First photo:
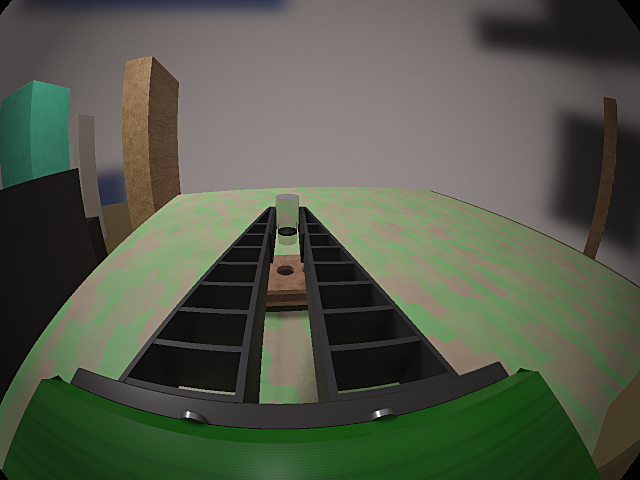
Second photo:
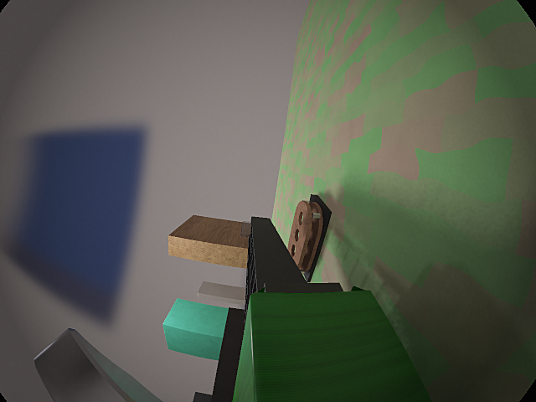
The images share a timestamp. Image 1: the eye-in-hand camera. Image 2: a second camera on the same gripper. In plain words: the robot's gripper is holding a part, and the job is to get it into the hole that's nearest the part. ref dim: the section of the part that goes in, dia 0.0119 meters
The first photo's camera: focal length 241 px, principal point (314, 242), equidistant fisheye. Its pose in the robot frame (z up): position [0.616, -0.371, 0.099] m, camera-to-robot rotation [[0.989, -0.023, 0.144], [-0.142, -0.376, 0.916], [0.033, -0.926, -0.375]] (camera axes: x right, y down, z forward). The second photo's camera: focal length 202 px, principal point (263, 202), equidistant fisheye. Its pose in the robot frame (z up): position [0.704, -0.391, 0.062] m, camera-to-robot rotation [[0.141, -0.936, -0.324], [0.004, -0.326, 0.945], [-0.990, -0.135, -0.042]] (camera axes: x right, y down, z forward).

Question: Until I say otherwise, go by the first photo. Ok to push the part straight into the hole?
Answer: No. Swing the part's rear end 4 degrees toward the viewer, pivoting on its leading end. Shift the part 1.6 mm to the left. Then slide it straight in.
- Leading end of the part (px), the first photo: (287, 241)
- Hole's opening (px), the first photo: (285, 270)
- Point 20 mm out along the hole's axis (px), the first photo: (285, 244)
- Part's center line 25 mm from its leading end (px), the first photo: (287, 204)
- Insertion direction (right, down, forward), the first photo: [-0.05, 0.88, 0.46]
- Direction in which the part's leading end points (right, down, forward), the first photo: [-0.03, 0.91, 0.41]
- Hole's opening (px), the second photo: (296, 235)
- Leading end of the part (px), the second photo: (274, 232)
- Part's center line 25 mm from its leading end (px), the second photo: (246, 229)
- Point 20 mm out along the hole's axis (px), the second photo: (276, 233)
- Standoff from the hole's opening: 22.2 mm
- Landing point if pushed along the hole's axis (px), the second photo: (297, 233)
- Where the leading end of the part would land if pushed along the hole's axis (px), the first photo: (287, 270)
